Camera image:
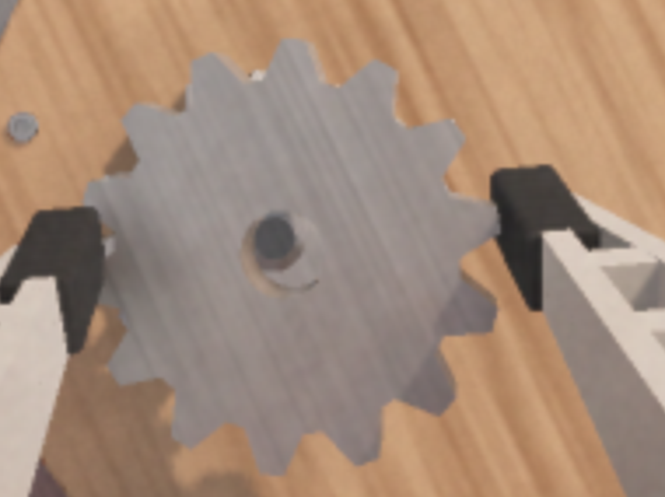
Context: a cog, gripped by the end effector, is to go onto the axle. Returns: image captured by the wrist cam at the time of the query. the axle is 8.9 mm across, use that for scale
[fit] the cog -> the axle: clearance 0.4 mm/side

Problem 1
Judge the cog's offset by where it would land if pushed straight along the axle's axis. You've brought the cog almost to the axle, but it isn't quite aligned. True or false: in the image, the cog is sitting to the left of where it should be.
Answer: False

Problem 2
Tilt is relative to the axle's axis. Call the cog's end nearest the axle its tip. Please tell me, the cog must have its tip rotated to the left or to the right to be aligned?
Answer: To the left.

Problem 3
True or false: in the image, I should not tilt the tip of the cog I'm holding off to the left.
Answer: False

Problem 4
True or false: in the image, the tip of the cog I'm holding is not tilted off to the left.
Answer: True
